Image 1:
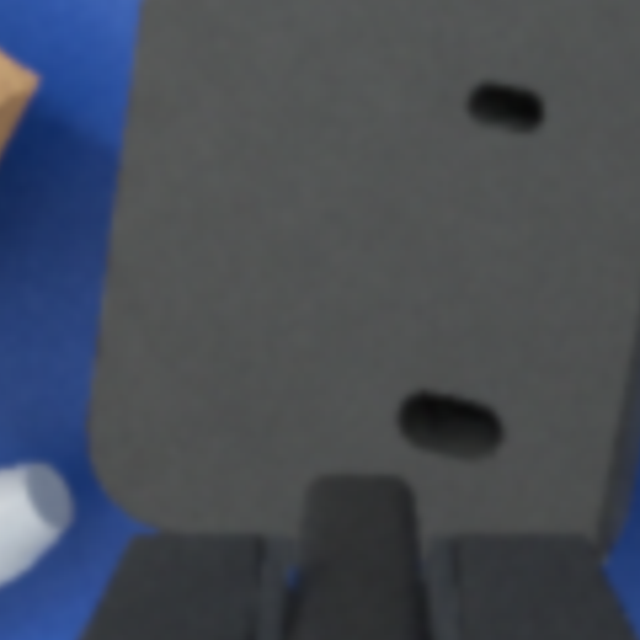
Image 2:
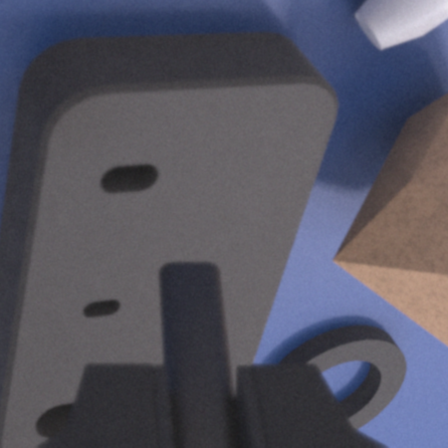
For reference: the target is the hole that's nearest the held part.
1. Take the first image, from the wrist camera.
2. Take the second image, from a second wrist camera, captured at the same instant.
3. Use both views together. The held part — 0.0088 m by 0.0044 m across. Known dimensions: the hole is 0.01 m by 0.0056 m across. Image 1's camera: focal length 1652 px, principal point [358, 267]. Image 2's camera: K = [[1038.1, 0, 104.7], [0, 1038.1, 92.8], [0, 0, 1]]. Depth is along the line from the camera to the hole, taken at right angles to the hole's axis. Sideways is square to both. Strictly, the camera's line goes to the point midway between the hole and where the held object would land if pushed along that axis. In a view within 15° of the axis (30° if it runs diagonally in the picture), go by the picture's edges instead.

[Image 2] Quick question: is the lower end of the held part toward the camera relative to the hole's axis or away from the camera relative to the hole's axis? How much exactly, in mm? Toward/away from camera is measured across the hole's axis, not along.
toward, 0.1 mm
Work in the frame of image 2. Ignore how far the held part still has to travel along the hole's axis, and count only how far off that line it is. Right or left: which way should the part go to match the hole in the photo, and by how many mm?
Left, 1.3 mm
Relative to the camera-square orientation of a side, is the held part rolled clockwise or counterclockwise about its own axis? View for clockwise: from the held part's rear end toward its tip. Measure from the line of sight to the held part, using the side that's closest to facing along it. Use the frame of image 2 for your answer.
clockwise
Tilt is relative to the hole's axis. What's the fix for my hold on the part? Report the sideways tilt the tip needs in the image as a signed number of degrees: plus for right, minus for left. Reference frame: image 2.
-17°
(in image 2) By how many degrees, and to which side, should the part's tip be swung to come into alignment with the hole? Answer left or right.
17 degrees, left
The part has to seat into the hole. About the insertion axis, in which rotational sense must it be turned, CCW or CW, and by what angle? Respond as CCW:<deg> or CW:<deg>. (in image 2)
CW:9
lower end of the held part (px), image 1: [358, 501]
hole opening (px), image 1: [450, 426]
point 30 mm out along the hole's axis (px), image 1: [341, 522]
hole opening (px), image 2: [129, 178]
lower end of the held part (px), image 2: [189, 271]
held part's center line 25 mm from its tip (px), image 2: [201, 419]
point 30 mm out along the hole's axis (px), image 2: [201, 314]
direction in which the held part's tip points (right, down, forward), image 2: [0.00, -0.59, 0.80]
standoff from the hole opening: 22.5 mm
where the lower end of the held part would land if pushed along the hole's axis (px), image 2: [136, 174]
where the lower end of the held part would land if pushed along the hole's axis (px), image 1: [437, 432]
